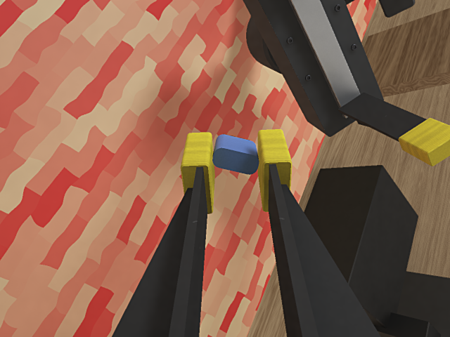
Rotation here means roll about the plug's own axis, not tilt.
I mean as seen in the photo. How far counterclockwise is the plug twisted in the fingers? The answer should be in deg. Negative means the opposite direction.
-16
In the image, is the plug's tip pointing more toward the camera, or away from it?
Away
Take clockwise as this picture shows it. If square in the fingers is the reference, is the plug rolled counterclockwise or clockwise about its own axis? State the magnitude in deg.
Clockwise, 16°
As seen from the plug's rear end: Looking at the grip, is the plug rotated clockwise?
Yes
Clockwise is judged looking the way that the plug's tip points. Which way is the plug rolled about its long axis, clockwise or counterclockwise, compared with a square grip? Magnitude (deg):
Clockwise, 16°
